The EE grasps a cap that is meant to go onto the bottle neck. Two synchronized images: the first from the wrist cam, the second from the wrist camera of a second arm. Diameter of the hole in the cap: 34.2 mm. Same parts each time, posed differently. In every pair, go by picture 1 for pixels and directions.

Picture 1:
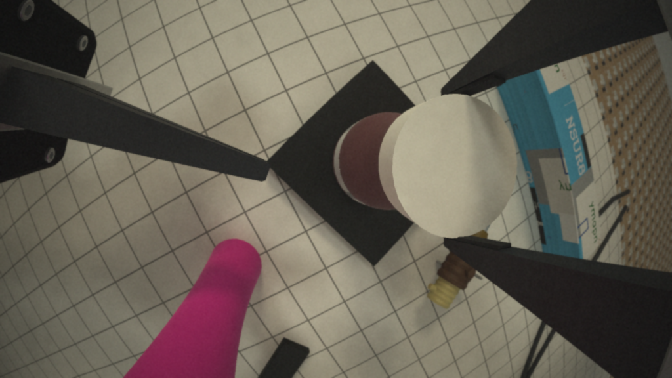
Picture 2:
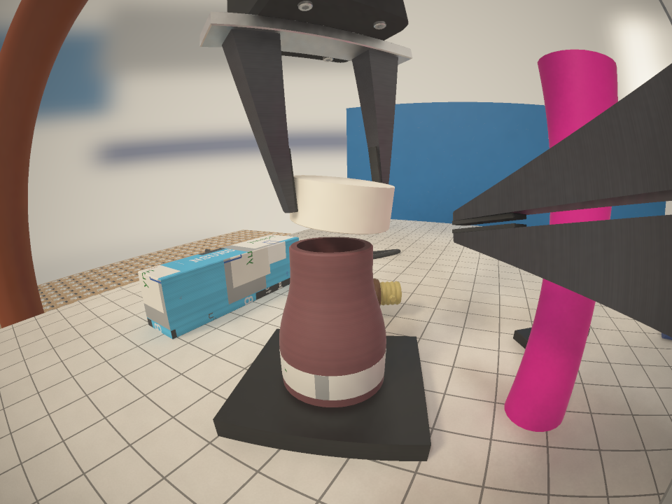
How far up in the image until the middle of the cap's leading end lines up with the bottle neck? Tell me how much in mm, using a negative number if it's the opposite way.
2
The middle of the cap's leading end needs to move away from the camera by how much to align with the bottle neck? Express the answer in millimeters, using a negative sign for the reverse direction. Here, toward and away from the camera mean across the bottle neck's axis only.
3
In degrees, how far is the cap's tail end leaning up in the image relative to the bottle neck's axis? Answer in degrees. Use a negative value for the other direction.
-3
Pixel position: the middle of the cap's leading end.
(437, 164)

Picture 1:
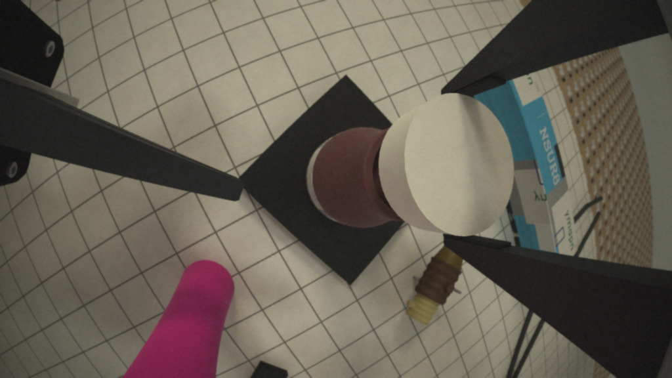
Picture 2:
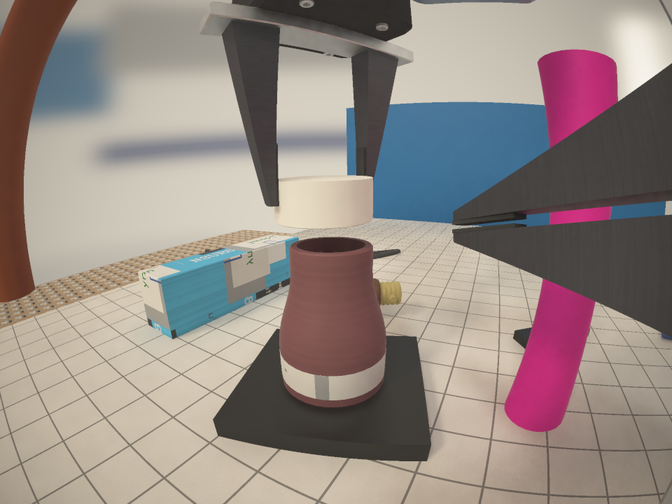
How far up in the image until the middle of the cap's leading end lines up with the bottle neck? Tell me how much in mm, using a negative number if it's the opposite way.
-1
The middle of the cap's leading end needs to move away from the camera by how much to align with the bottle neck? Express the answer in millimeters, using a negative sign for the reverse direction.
-4
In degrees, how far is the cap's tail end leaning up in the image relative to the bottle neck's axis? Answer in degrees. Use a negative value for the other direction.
2
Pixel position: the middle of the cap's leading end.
(434, 168)
